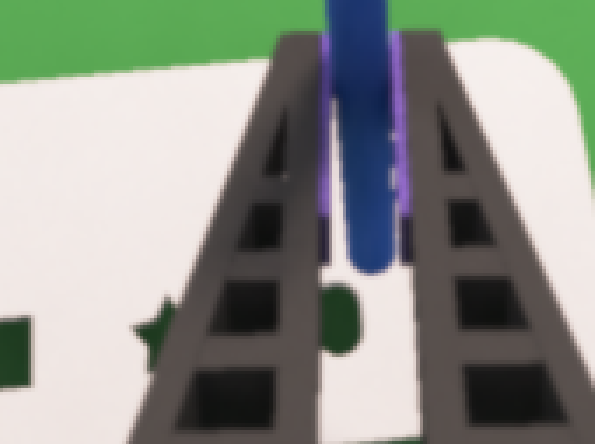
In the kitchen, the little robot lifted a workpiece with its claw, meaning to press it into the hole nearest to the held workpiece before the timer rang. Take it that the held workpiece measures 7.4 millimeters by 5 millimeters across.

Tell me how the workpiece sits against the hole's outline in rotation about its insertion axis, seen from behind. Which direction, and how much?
Clockwise, 5 degrees
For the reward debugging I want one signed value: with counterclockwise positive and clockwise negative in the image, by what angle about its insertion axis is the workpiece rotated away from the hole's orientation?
-5°
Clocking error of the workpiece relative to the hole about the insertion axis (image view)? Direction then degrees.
CW 5 deg
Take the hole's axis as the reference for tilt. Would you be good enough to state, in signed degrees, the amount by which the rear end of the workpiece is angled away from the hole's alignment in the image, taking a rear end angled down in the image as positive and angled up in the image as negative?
-13°
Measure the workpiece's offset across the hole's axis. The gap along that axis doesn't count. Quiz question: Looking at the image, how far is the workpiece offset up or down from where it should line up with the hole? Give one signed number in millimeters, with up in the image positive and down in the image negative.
+2.6 mm
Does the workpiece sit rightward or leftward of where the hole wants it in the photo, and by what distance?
Rightward, 2.9 mm
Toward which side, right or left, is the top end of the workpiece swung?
left
